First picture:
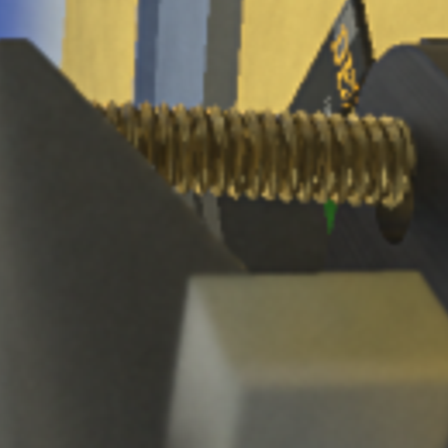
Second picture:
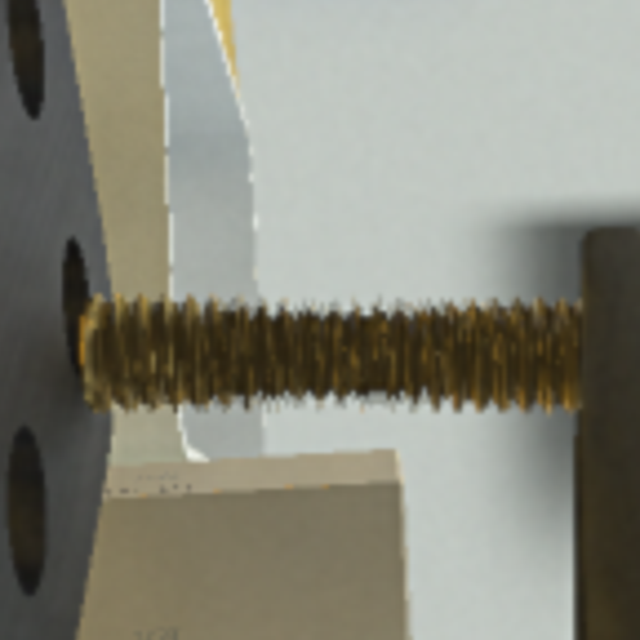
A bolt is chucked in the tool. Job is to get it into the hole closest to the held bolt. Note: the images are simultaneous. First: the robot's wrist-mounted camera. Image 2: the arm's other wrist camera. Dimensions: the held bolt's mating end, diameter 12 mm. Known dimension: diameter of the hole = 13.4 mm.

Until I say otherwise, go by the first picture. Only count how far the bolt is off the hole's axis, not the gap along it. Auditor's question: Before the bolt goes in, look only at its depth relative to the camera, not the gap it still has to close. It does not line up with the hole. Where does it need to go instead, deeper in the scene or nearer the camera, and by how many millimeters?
Deeper in the scene, 2.7 mm

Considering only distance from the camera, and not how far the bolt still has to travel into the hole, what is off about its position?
It is too close to the camera

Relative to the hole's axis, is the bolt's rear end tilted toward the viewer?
Yes

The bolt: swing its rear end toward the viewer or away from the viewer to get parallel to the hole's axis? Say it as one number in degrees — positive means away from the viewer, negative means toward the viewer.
2

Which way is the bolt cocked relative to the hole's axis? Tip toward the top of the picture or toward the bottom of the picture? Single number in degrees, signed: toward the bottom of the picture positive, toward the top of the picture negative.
3

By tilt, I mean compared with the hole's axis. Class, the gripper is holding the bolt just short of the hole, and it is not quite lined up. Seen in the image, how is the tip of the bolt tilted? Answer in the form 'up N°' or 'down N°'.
down 3°
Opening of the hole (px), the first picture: [393, 194]
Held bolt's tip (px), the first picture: [397, 162]
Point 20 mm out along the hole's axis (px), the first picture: [242, 192]
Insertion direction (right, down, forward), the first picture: [1.00, 0.01, -0.01]
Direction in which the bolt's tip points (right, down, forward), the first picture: [1.00, 0.06, 0.03]
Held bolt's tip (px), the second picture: [90, 353]
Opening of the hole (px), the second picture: [77, 307]
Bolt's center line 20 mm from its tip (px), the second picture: [300, 354]
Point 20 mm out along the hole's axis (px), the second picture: [290, 296]
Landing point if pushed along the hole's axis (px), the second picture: [85, 353]
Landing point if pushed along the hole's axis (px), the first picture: [401, 162]

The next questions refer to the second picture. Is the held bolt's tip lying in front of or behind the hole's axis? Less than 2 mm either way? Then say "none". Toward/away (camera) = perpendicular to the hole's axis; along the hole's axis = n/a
Behind

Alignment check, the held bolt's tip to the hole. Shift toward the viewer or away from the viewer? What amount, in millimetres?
2.4 mm toward
